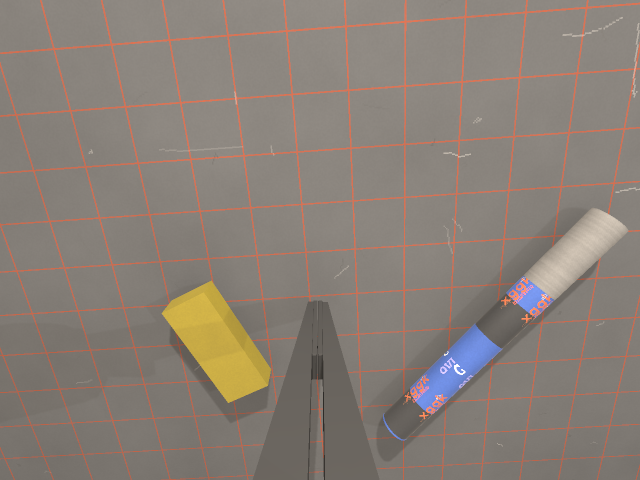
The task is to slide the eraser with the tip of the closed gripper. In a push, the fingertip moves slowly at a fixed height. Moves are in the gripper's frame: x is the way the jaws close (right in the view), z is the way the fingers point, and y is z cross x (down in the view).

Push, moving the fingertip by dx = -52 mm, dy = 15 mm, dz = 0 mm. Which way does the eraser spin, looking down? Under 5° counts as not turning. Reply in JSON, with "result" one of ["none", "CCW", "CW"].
{"result": "CCW"}
